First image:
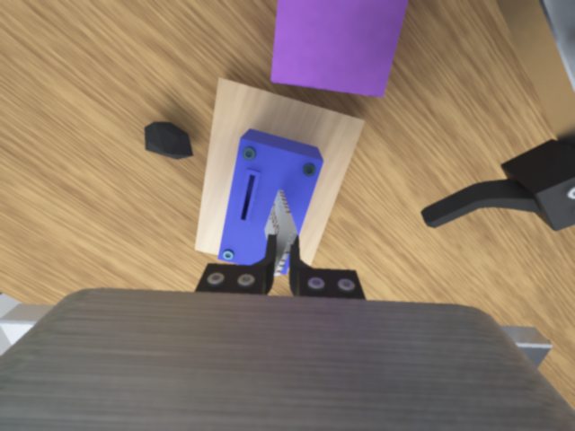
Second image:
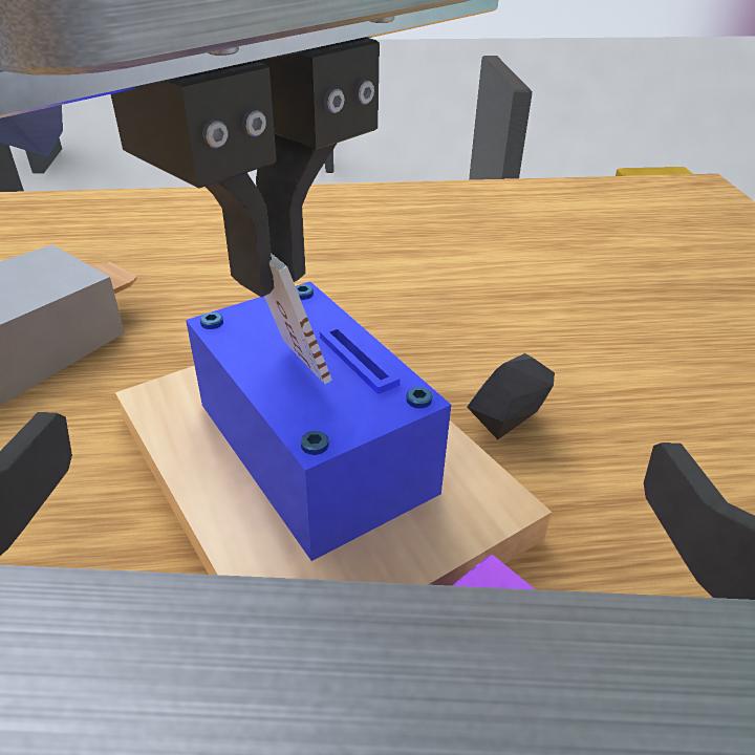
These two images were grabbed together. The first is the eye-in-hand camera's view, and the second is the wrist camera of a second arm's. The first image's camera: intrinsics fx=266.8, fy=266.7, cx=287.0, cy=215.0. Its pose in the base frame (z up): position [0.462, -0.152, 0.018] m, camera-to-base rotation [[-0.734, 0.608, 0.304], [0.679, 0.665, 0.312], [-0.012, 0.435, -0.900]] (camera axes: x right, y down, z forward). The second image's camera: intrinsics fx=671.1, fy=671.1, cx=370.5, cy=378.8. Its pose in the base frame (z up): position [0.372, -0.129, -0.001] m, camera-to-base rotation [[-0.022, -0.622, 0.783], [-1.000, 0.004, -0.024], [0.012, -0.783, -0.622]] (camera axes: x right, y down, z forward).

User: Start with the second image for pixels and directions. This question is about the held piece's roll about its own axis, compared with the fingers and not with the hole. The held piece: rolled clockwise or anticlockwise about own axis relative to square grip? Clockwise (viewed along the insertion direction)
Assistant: clockwise
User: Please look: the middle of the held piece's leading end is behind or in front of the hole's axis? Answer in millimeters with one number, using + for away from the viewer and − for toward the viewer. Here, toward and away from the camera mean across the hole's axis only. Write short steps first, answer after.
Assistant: The second image: leading end at [307, 360], hole at [357, 353]
The first image: leading end at [273, 210], hole at [247, 198]
Let g be the gap along the axis, d the offset away from the second image's camera, and s the offset to the right in the second image
s ≈ -12.8 mm
In the second image it looks -1.7 mm out along the axis: 0.81 g + 0.59 d + 0.03 s = -1.7
In the first image it looks 1.0 mm out along the axis: 0.4 g + 0.85 d - 0.34 s = 1.0
Solving: g = 1.9 mm, d = -4.8 mm
So: -4.8
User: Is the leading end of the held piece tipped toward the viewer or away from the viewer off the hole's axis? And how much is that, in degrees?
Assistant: away, 1°
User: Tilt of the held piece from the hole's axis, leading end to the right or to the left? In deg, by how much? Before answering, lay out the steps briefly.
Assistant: Leading end at [307, 360]
20 mm back along its center line: [279, 294]
If it were straight, that would be at [302, 290]
The difference has a component of 23.4 px to the left
At about 4.39 px/mm, that's 23.4 / 4.39 = 5.3 mm
Its rear end leans asin(5.3 / 20) = 15° that way, so its leading end points to the right
So: right, 15°
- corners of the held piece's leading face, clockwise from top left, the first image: [278, 189], [282, 190], [268, 229], [264, 229]
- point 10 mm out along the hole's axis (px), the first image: [244, 206]
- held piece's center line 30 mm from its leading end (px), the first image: [284, 252]
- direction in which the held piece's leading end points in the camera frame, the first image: [-0.19, -0.58, 0.79]
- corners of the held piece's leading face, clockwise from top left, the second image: [284, 341], [291, 338], [332, 380], [324, 385]
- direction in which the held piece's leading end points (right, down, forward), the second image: [0.25, 0.73, 0.63]
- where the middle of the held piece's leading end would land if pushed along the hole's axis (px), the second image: [307, 366]
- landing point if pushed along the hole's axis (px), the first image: [273, 209]
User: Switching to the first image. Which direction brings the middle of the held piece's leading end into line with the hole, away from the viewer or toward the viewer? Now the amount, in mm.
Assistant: toward, 2.1 mm
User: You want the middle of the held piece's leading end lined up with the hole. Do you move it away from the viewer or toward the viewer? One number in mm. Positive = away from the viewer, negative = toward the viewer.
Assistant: -2.1
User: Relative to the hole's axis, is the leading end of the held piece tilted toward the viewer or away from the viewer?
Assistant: toward
